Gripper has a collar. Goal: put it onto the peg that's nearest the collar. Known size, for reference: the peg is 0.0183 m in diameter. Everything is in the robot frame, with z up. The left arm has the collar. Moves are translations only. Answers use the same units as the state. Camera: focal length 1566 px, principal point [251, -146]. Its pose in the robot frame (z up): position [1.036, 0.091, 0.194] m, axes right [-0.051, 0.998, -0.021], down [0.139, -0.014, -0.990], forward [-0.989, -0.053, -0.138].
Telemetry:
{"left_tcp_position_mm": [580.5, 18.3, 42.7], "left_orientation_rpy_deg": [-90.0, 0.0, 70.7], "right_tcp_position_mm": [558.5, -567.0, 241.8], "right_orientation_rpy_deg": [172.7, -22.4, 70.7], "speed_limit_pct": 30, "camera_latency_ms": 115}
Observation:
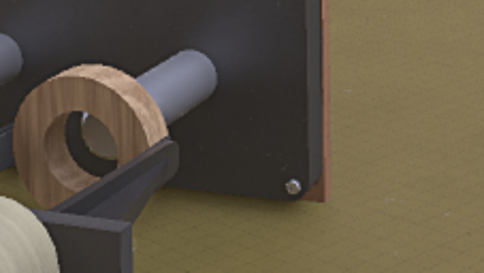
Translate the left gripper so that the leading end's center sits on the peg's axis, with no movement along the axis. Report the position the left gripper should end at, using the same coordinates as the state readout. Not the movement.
[580.8, 19.2, 44.5]
